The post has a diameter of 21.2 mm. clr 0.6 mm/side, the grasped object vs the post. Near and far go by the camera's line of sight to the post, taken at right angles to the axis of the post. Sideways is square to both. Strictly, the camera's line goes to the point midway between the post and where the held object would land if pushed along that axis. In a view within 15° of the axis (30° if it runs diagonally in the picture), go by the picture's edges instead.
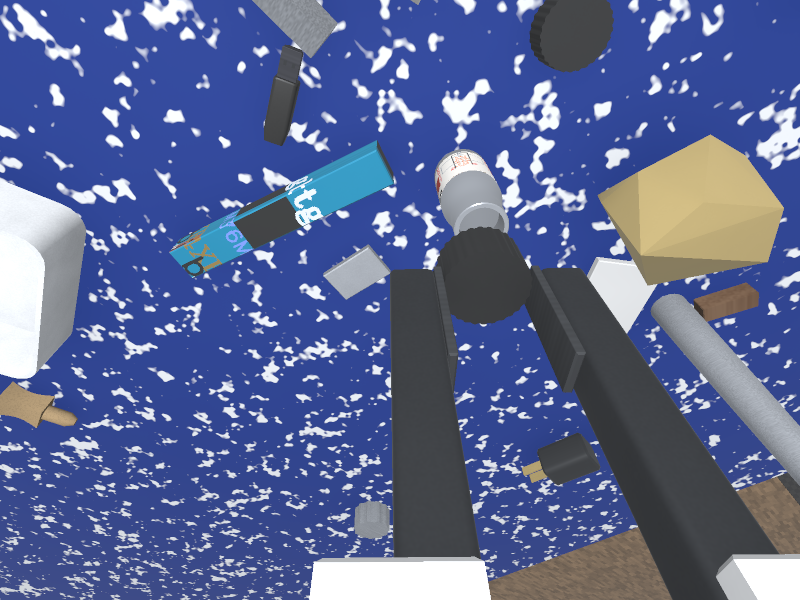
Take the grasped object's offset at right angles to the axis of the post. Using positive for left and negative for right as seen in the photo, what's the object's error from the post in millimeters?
+5.5 mm
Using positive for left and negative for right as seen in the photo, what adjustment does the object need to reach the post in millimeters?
-5.5 mm
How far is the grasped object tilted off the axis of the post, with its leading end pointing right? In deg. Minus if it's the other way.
0
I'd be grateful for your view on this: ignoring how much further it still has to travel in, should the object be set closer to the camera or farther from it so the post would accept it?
farther
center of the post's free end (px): (481, 228)
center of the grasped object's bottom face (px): (477, 263)
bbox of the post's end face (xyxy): [455, 204, 508, 251]
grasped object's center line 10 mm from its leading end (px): (483, 280)
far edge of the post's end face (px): (489, 249)
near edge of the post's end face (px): (473, 206)
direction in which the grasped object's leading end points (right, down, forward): [-0.01, -0.58, 0.82]
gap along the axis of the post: 27.4 mm
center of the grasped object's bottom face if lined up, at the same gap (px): (496, 266)
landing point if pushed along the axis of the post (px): (465, 226)
